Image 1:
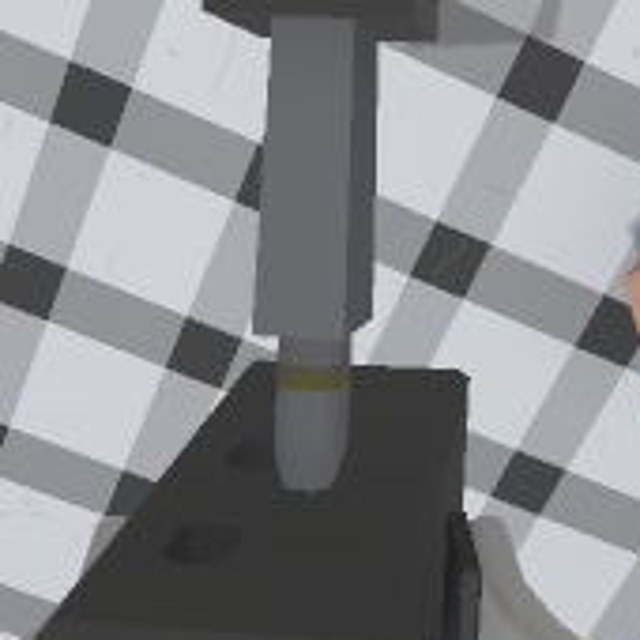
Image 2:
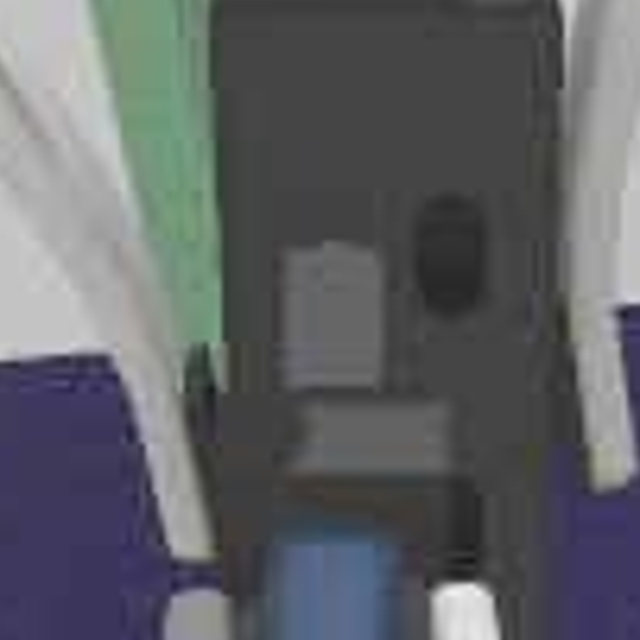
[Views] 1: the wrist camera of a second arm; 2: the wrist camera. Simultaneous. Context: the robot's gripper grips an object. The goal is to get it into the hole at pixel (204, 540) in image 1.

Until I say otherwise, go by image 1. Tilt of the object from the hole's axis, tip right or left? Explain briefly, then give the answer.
Tip at (309, 481)
30 mm back along its center line: (324, 133)
If it were straight, that would be at (312, 135)
The difference has a component of 14.3 px right
At about 11.99 px/mm, that's 14.3 / 11.99 = 1.2 mm
Its tail end leans asin(1.2 / 30) = 2° that way, so its tip points left
Answer: Left
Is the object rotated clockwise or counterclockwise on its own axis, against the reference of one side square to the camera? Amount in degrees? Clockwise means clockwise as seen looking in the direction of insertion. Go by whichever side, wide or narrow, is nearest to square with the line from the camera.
9 degrees clockwise
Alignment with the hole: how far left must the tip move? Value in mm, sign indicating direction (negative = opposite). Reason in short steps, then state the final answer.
Tip at (309, 481), hole at (204, 540)
Gap along the axis ≈ 6.7 mm
Pushed straight in, it lands at (309, 549)
Its miss has a component of 105.2 px right
Scale that way ≈ 10.76 px/mm
Offset = 105.2 / 10.76 = 9.8 mm
Answer: 9.8
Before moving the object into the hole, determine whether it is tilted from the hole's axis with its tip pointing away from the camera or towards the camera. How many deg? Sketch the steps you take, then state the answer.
If it were straight, the object would be seen about 71° from end-on
It's seen about 78° from end-on
Its tail end leans 78 - 71 = 7° away from the camera, so its tip points towards the camera
Answer: 7 degrees towards
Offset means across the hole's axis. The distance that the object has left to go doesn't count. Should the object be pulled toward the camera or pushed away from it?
pushed
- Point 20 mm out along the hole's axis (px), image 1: (198, 329)
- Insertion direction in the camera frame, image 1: [0.00, 0.91, 0.41]
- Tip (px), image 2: (337, 281)
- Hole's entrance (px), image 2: (450, 257)
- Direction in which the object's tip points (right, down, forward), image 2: [-0.01, -0.64, 0.77]
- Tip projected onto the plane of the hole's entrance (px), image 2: (337, 254)
